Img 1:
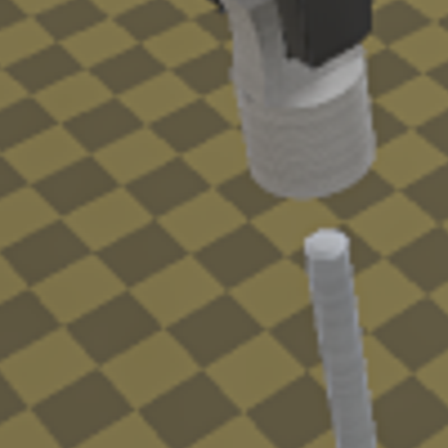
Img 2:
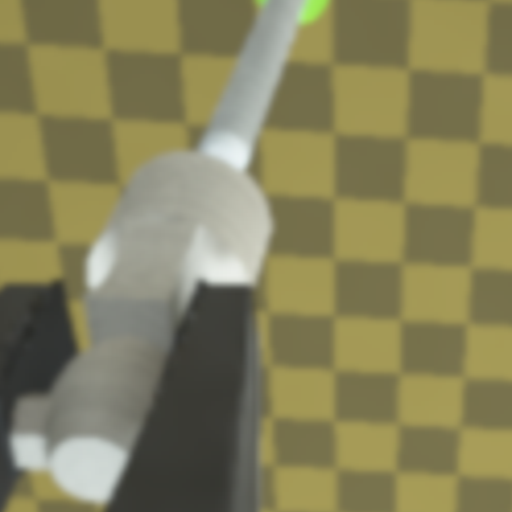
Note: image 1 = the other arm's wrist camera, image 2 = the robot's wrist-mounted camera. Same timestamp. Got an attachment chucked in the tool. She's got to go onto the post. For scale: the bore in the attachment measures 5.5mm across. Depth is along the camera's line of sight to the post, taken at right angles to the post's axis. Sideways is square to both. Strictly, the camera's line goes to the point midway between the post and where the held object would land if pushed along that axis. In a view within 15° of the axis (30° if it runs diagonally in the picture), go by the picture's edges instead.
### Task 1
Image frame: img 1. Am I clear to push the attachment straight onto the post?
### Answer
Yes. It's lined up and straight, so slide it straight on.
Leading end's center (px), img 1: (312, 157)
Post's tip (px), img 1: (324, 240)
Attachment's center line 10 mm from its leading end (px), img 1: (302, 89)
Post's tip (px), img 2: (221, 157)
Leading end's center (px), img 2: (197, 215)
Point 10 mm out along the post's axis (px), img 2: (203, 201)
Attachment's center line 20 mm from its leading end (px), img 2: (151, 327)
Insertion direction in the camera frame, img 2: [0.00, -0.58, 0.82]
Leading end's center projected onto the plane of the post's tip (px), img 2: (221, 158)
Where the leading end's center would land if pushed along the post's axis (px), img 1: (325, 240)
